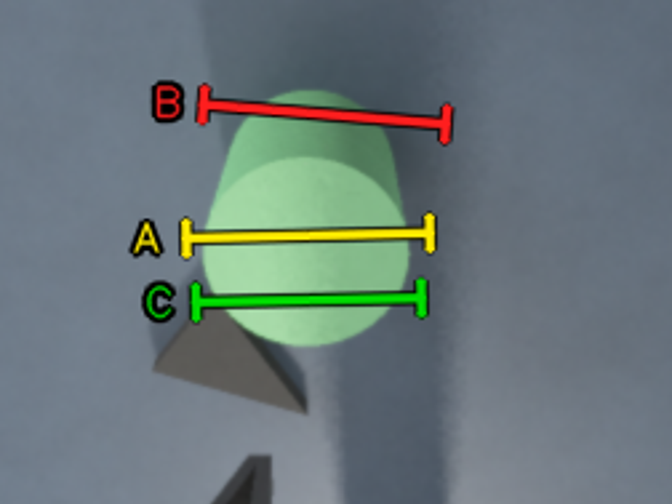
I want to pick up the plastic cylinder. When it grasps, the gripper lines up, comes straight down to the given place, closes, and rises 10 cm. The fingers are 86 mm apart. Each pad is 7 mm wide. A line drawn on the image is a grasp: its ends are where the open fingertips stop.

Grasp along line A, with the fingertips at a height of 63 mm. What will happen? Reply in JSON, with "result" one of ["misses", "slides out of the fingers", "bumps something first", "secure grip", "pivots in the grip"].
{"result": "secure grip"}
